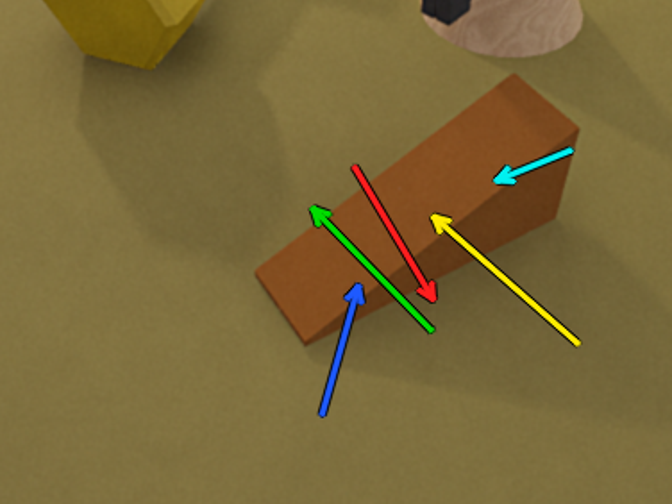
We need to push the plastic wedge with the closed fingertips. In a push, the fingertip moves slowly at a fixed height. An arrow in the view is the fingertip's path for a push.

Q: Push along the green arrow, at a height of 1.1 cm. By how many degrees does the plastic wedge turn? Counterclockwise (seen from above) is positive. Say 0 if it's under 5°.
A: -43
